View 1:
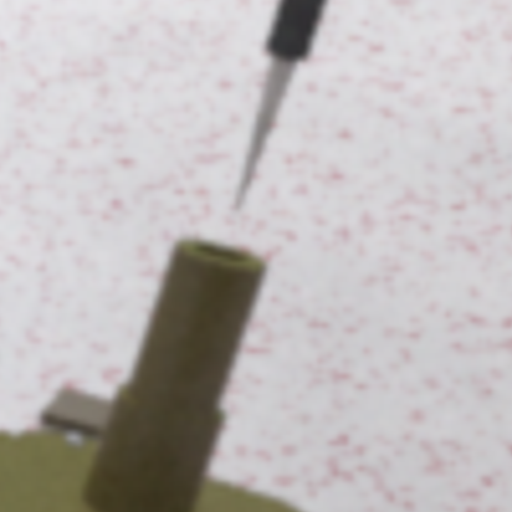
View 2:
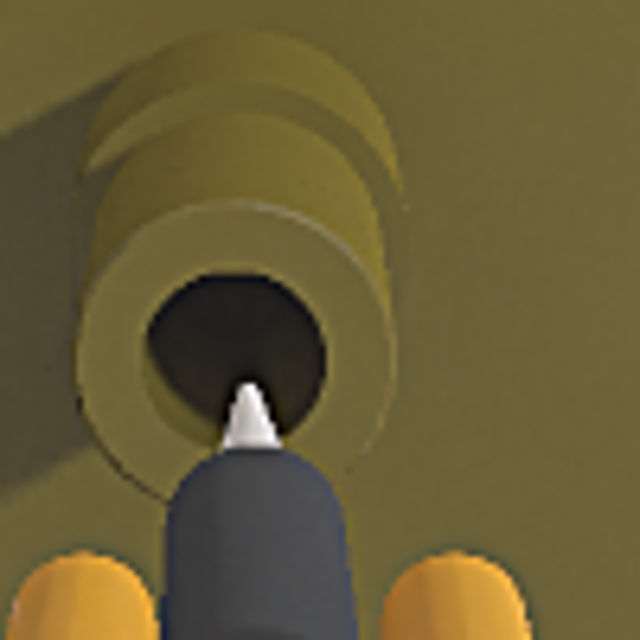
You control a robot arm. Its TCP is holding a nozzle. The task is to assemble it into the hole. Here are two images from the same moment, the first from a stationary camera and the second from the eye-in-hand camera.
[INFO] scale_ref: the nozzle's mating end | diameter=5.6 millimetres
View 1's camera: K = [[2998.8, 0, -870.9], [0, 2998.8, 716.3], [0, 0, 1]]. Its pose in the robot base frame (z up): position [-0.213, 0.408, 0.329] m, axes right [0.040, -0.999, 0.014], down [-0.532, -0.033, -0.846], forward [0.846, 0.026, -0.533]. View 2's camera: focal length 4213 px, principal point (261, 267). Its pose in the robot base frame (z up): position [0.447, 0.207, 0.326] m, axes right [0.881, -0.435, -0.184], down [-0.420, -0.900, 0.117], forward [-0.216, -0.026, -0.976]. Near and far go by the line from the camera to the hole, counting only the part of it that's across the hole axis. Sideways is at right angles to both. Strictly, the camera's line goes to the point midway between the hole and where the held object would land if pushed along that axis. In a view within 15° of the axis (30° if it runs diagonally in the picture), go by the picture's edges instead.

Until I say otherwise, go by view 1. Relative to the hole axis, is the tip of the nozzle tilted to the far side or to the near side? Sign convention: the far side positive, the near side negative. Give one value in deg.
-1

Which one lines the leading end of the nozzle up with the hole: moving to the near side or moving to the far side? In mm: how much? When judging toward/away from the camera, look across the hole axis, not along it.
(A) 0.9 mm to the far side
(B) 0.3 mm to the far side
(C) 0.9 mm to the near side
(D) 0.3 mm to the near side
C

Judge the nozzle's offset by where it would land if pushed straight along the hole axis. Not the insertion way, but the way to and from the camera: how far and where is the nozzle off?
0.9 mm too far from the camera
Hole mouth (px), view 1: (221, 252)
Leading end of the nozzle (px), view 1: (235, 211)
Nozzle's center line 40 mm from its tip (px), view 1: (295, 23)
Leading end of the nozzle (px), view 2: (248, 393)
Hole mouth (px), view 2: (233, 361)
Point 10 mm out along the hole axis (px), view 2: (232, 399)
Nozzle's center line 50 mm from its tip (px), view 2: (258, 614)
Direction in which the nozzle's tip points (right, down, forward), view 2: [-0.01, -0.18, 0.98]
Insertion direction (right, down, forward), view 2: [0.00, -0.20, 0.98]
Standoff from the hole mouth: 8.9 mm
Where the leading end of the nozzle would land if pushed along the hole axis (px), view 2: (248, 360)
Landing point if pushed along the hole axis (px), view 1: (222, 252)
